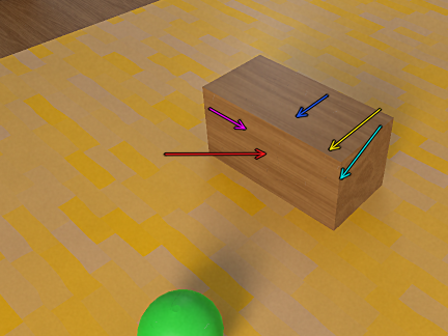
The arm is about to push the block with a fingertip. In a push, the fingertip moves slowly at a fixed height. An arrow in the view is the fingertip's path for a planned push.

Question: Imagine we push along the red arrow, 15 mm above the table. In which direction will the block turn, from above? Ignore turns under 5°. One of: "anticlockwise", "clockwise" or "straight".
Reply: clockwise
